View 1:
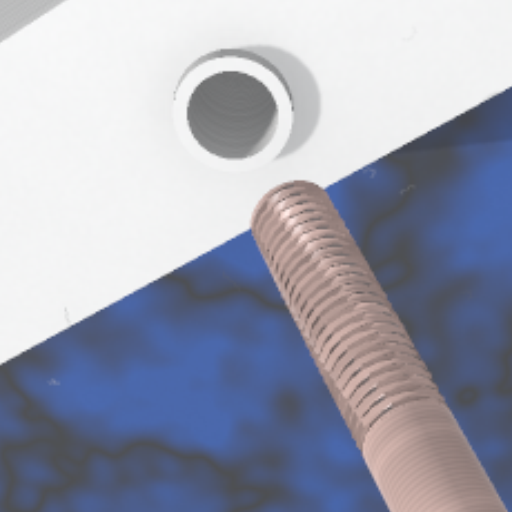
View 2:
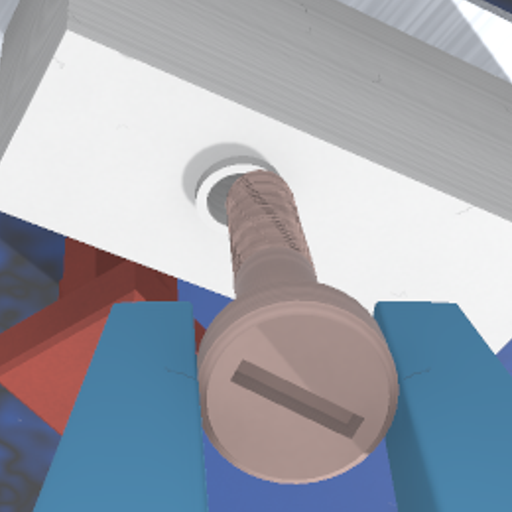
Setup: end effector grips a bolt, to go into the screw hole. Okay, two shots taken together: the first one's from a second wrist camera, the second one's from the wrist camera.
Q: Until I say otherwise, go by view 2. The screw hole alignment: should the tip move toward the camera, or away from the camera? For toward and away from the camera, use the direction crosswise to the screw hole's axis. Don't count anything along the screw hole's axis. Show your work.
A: View 2: tip at (259, 201), screw hole at (240, 200)
View 1: tip at (290, 215), screw hole at (232, 116)
Let g be the gap along the axis, d the offset away from view 2's camera, and s the offset to the right in view 2
s ≈ 2.3 mm
In view 2 it looks 0.4 mm out along the axis: 0.6 g + 0.8 d - 0.01 s = 0.4
In view 1 it looks 6.1 mm across the axis (right is positive): -0.96 d - 0.27 s = 6.1
Solving: g = 10.0 mm, d = -7.0 mm
So: Away

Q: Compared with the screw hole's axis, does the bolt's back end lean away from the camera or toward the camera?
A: Toward
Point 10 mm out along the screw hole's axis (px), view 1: (227, 165)
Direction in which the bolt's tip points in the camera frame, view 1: [-0.33, -0.75, 0.57]
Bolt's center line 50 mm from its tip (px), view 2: (292, 373)
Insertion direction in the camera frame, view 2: [0.00, -0.69, 0.73]
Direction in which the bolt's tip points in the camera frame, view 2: [0.05, -0.38, 0.92]
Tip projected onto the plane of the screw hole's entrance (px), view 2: (252, 153)
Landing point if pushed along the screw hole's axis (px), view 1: (291, 165)

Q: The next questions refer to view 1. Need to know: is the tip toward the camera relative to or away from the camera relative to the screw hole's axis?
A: Away

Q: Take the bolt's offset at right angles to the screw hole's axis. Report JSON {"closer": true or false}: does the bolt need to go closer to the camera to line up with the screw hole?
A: {"closer": true}
